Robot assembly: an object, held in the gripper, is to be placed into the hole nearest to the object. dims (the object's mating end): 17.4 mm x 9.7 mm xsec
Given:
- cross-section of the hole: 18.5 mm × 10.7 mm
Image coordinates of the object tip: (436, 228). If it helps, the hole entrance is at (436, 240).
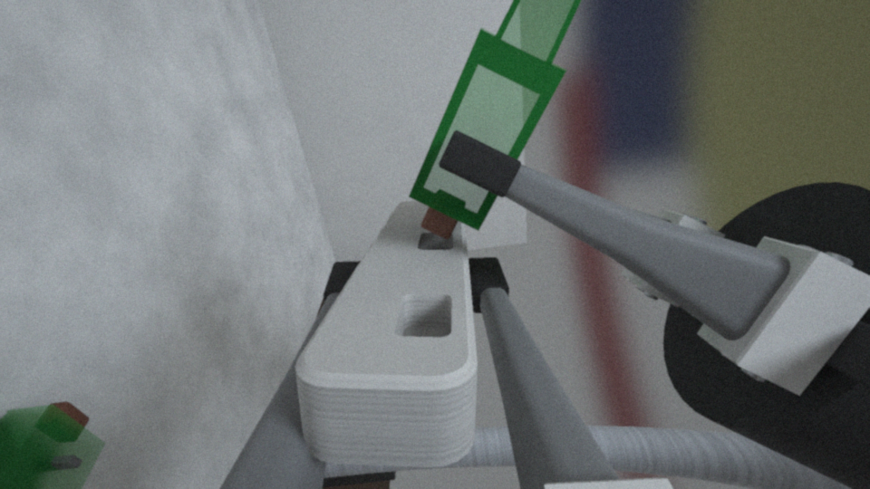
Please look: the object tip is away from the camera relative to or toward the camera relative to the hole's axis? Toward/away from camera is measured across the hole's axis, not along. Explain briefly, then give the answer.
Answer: Leading end at (436, 228), hole at (436, 240)
Gap along the axis ≈ 3.4 mm
Pushed straight in, it lands at (436, 239)
Its miss has a component of 1.6 px away from the camera
Scale that way ≈ 0.92 px/mm
Offset = 1.6 / 0.92 = 1.7 mm
Final answer: Away
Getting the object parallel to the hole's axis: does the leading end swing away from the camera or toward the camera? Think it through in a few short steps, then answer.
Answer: If it were straight, the object would be seen about 75° from end-on
It's seen about 79° from end-on
Its tail end leans 79 - 75 = 4° away from the camera, so its leading end points toward the camera
Final answer: Away
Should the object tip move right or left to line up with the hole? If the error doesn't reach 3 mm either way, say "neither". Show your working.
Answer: Leading end at (436, 228), hole at (436, 240)
Gap along the axis ≈ 3.4 mm
Pushed straight in, it lands at (436, 239)
Its miss has a component of 0.2 px right
Scale that way ≈ 3.16 px/mm
Offset = 0.2 / 3.16 = 0.1 mm
Final answer: neither
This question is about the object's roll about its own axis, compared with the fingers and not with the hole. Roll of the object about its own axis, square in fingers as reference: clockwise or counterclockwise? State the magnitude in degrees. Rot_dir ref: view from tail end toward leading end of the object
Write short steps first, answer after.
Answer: Across its leading end, its midline runs from (423, 222) to (449, 235)
Square in the fingers, that would run from (423, 222) to (449, 235)
So it's rolled about 0°
Final answer: 0 degrees
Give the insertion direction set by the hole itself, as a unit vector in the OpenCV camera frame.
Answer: [0.00, 0.95, 0.30]
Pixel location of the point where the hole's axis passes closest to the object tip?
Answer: (436, 230)
